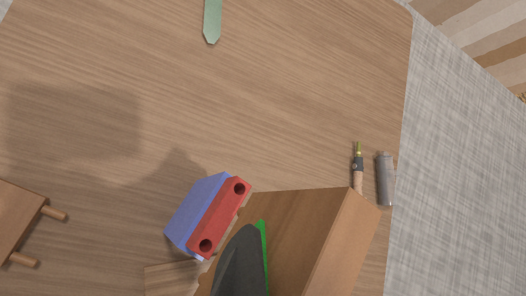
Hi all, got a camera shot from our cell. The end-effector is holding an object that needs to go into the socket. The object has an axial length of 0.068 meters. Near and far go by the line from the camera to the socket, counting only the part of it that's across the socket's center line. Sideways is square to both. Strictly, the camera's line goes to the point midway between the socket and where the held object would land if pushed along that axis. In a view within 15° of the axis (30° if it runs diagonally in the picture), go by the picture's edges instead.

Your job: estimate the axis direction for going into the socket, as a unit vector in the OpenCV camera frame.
[-0.40, 0.16, 0.90]

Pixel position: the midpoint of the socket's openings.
[223, 216]

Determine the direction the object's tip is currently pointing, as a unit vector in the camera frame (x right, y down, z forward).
[-0.40, 0.16, 0.90]

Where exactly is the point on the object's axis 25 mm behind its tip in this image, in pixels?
[246, 255]

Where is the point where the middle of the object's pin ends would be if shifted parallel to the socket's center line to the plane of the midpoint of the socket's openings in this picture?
[216, 240]

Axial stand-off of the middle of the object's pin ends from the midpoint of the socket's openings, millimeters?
12 mm

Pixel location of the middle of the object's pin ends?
[223, 244]

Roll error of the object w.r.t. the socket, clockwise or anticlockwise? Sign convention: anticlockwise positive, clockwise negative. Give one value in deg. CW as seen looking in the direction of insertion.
0.0

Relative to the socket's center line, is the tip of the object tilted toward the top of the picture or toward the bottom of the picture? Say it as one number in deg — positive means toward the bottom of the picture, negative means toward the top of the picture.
0.0

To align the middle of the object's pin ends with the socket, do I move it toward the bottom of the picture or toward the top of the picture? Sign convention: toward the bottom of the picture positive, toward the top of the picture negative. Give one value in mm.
-11

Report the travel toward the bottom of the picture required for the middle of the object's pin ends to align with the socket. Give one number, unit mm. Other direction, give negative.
-11

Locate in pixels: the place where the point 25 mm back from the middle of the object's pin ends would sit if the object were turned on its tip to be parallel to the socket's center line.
[246, 255]

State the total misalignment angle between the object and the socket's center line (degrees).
0.0
